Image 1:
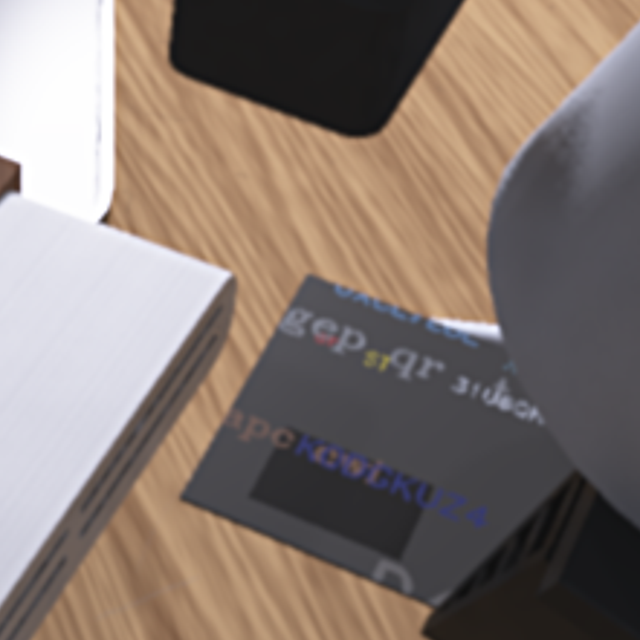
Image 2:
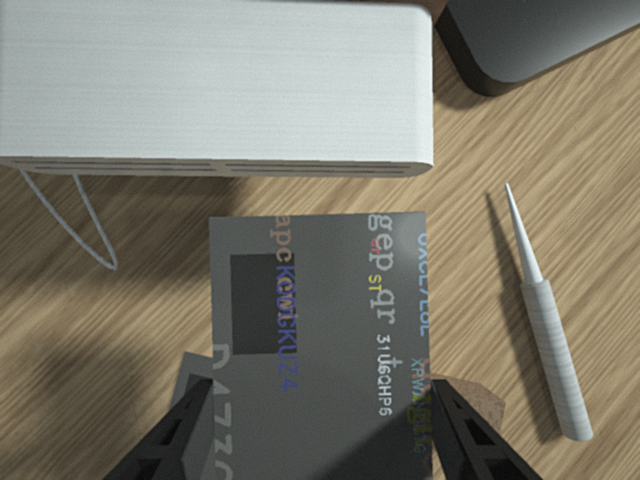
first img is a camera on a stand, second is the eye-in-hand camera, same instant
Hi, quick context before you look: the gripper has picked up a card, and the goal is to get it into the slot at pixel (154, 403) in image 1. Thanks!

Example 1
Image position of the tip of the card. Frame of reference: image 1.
(246, 380)
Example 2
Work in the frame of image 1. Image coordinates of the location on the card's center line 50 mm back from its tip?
(542, 499)
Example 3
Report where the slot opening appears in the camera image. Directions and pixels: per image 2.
(319, 166)
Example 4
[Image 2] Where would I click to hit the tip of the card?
(317, 214)
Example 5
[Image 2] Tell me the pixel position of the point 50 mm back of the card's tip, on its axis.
(322, 414)
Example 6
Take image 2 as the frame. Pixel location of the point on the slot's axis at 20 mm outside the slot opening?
(319, 232)
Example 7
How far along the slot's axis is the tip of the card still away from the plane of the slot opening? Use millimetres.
16.2 mm
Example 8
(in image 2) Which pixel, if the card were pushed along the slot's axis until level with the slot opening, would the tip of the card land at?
(317, 150)
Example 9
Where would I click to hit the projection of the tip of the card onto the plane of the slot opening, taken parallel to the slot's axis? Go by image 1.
(157, 345)
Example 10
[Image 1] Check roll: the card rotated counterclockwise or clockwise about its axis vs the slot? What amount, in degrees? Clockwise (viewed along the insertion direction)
counterclockwise, 3 deg
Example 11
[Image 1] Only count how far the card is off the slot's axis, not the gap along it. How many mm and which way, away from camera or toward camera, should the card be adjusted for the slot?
12.5 mm away from the camera.
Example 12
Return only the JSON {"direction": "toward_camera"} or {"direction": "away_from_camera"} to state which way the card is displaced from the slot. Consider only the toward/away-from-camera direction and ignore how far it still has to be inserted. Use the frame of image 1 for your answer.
{"direction": "toward_camera"}
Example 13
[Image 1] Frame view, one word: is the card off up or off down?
up
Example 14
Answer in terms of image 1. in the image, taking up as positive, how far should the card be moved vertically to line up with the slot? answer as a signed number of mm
-9.4 mm
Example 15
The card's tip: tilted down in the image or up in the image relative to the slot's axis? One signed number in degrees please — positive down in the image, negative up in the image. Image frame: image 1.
0
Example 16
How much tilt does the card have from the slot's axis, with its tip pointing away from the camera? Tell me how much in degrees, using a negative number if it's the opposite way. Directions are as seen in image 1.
-3
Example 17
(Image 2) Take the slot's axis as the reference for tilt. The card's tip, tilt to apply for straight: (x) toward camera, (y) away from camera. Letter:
y
